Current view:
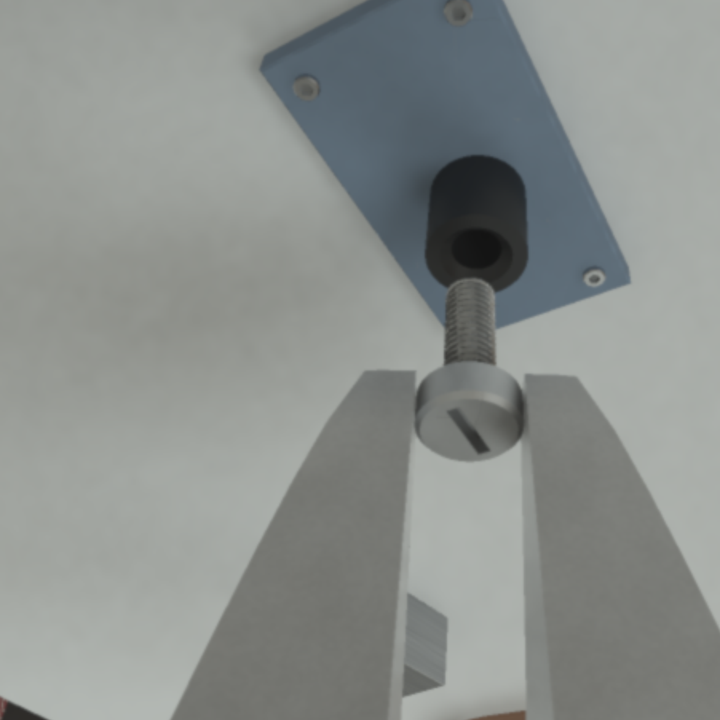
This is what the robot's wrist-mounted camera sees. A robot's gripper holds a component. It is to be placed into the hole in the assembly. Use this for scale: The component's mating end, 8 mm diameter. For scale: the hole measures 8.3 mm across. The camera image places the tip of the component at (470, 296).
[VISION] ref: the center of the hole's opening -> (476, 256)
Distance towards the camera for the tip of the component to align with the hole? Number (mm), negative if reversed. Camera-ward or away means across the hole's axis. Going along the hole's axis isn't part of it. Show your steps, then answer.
Tip at (470, 296), hole at (476, 256)
Gap along the axis ≈ 7.6 mm
Pushed straight in, it lands at (471, 264)
Its miss has a component of 8.0 px away from the camera
Scale that way ≈ 4.76 px/mm
Offset = 8.0 / 4.76 = 1.7 mm
Answer: 1.7
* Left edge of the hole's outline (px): (451, 256)
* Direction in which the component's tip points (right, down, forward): [0.02, -0.75, 0.66]
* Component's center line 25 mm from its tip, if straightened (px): (466, 416)
